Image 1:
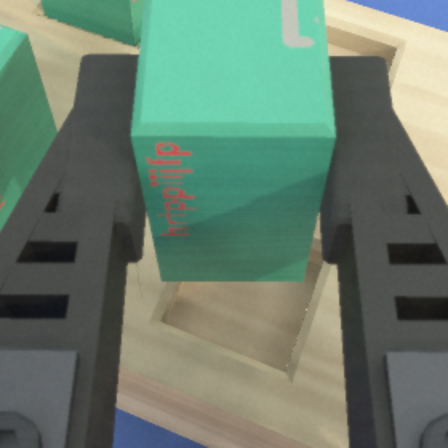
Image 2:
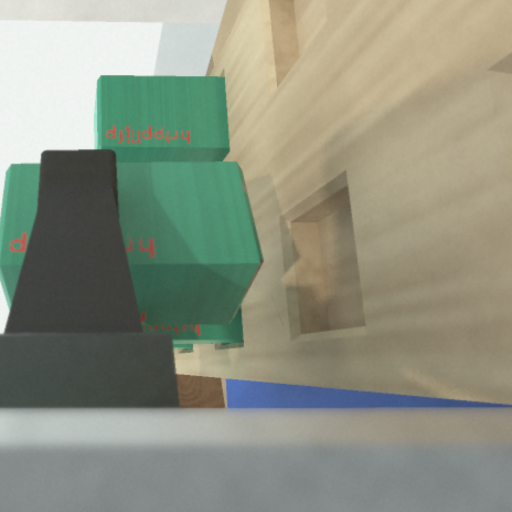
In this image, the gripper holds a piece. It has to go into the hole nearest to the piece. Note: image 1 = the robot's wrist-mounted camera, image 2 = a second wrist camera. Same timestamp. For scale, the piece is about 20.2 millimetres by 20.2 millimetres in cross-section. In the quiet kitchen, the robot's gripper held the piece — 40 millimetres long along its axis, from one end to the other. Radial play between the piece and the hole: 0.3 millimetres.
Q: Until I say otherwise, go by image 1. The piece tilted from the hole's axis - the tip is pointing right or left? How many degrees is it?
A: right, 2 degrees
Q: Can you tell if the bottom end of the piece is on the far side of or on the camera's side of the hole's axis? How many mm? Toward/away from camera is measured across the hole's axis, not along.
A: far side, 5.4 mm
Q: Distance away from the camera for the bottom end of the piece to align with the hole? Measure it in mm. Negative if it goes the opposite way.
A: -5.4
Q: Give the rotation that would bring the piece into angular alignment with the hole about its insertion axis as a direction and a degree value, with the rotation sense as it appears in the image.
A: clockwise 21 deg
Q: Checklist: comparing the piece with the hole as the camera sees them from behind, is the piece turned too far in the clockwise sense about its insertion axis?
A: No
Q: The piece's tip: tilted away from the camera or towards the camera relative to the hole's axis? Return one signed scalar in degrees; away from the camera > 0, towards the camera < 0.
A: 0
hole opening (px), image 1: (246, 283)
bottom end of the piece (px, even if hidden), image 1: (232, 220)
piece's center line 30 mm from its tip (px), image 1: (233, 105)
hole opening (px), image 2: (315, 265)
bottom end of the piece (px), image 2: (238, 245)
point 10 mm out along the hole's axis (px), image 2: (254, 265)
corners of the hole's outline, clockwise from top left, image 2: (282, 222), (342, 182), (359, 325), (293, 334)
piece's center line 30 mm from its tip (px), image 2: (64, 246)
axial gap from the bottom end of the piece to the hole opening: 10.8 mm
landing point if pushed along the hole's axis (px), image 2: (300, 245)
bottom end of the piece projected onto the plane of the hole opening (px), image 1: (230, 249)
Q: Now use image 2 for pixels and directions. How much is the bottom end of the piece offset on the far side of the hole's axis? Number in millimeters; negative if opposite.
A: +5.4
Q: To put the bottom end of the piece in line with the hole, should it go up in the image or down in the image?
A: down
